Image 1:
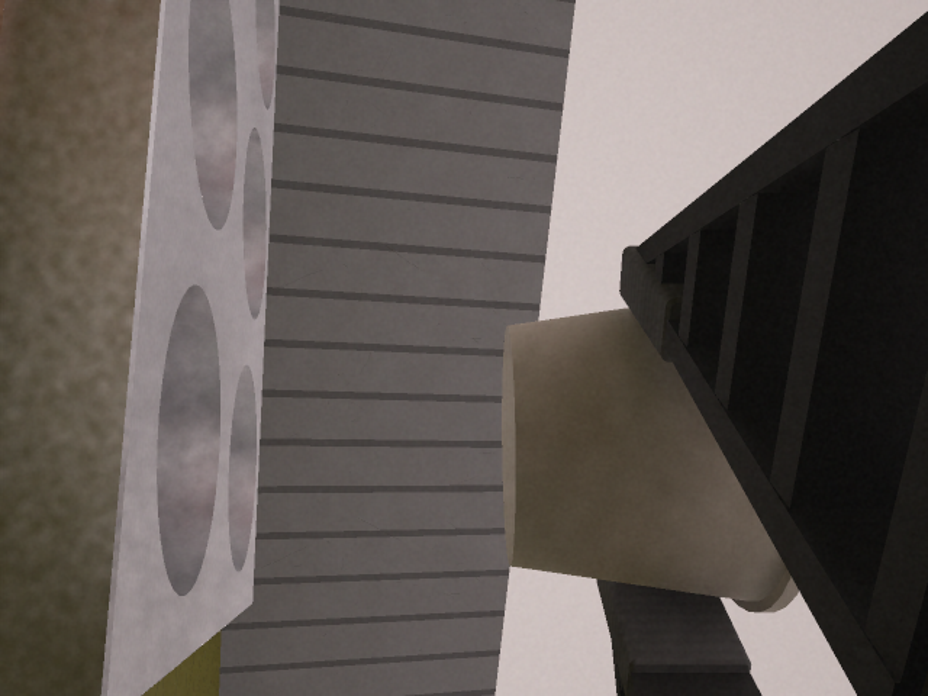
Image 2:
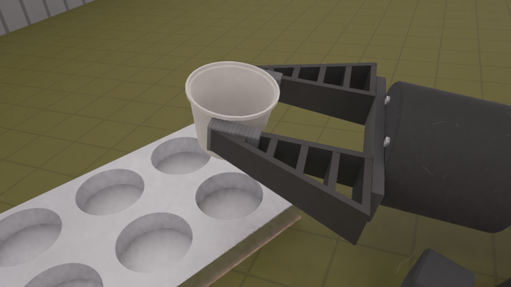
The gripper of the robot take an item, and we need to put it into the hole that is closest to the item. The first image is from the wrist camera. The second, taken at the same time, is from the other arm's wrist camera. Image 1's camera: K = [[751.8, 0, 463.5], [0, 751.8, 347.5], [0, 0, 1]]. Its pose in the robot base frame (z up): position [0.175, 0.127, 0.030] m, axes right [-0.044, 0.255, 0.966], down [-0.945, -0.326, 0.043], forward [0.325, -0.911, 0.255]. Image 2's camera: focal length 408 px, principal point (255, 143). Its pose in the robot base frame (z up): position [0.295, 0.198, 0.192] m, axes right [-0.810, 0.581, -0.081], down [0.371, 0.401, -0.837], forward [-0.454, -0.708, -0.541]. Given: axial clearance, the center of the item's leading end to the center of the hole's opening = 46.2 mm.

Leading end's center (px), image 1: (507, 443)
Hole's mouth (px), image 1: (195, 436)
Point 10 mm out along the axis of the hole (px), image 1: (265, 436)
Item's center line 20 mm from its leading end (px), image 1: (638, 442)
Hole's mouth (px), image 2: (229, 194)
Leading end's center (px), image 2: (228, 138)
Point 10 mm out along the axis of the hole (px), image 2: (228, 183)
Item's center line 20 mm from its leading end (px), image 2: (231, 111)
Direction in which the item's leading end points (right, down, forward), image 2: [-0.10, 0.72, 0.69]
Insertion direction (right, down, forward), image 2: [0.01, 0.79, 0.61]
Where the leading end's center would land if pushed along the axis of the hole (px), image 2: (232, 194)
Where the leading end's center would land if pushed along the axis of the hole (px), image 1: (192, 443)
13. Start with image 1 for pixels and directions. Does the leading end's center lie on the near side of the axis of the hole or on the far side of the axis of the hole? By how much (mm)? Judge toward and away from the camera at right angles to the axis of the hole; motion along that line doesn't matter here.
2 mm to the near side
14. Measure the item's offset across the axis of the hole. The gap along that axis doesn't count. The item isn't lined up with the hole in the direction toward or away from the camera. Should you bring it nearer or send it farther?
Farther
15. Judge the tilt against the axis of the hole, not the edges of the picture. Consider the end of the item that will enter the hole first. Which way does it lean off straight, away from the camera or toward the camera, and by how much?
Away from the camera, 9°
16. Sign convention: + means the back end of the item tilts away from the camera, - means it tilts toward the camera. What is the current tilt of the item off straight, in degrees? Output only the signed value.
-9
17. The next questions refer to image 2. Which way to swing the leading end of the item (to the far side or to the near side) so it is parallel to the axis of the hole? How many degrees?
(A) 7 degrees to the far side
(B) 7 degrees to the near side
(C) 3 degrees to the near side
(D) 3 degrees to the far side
B
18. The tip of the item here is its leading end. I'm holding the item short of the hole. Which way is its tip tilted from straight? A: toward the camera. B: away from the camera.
B
